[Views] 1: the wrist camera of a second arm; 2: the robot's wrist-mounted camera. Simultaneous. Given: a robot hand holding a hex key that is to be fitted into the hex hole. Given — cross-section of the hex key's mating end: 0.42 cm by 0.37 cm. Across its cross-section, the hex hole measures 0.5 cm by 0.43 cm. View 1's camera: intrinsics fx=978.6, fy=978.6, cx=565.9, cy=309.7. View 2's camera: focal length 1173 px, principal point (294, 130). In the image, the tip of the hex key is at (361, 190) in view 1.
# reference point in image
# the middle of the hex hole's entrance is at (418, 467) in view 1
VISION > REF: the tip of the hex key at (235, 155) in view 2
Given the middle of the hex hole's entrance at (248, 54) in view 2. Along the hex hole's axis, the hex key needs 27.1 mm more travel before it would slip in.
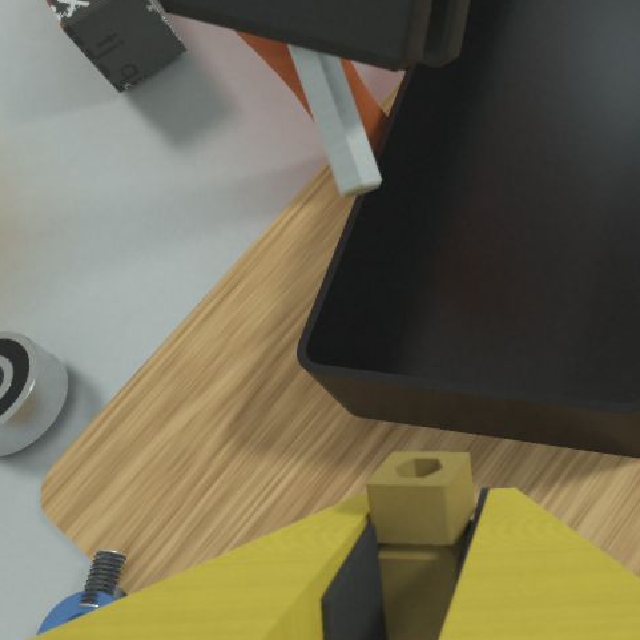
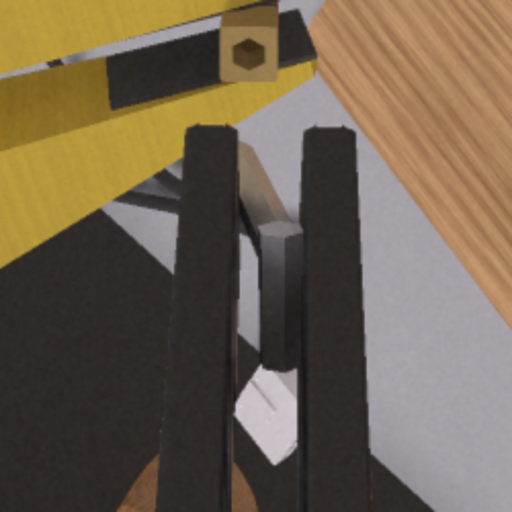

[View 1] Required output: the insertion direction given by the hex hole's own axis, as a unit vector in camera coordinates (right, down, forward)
[0.07, 0.96, 0.26]
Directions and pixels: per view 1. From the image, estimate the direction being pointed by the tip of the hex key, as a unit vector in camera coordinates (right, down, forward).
[0.32, 0.95, 0.03]
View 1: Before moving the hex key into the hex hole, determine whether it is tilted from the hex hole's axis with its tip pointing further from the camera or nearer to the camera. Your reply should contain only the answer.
Nearer
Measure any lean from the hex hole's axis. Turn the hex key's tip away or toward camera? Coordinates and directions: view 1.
away
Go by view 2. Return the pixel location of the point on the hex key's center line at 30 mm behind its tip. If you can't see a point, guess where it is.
(280, 250)
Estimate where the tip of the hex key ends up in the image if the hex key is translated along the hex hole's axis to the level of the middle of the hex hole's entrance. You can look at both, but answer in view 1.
(397, 470)
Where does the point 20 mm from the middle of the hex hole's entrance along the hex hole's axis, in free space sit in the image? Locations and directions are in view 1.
(394, 266)
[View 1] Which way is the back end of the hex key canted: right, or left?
It's canted left.
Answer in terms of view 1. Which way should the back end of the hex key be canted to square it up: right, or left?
It should be canted right.
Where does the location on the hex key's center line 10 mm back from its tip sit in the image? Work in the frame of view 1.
(324, 83)
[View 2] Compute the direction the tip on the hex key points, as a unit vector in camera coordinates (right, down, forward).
[-0.18, -0.26, 0.95]
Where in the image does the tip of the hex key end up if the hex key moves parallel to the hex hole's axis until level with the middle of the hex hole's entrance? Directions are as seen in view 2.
(242, 41)
